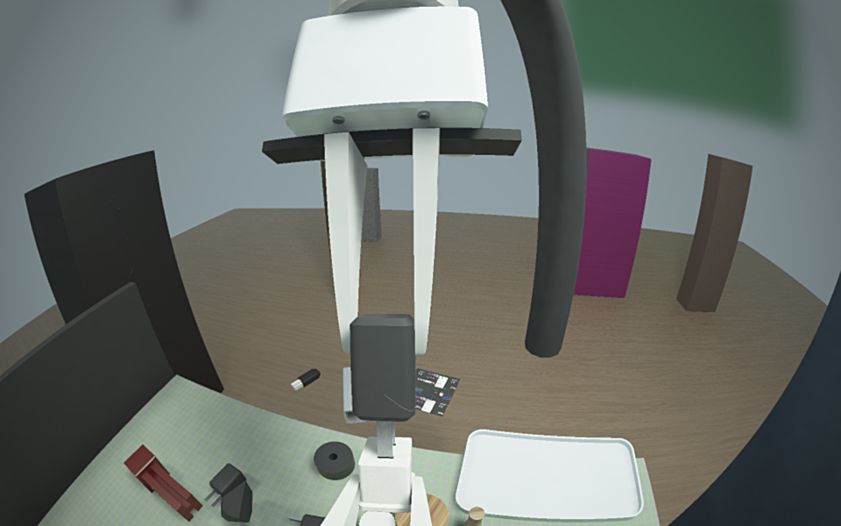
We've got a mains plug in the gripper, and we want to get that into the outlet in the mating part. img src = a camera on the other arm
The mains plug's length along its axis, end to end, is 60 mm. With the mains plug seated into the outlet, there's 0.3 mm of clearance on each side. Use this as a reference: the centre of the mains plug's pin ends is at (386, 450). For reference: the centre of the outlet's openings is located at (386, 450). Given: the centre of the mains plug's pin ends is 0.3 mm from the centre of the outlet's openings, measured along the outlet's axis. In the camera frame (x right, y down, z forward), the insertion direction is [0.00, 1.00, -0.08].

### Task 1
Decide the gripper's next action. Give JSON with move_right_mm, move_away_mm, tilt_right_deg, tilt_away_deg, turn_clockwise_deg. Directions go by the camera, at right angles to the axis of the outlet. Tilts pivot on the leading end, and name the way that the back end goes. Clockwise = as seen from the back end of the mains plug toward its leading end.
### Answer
{"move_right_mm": 0.0, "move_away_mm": 0.0, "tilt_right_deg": 0, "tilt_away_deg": 0, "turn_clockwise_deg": 0}
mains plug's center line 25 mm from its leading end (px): (385, 398)
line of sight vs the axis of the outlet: 62°
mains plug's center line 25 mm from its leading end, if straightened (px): (385, 398)
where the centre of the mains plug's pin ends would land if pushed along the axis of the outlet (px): (386, 450)
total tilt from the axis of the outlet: 0°
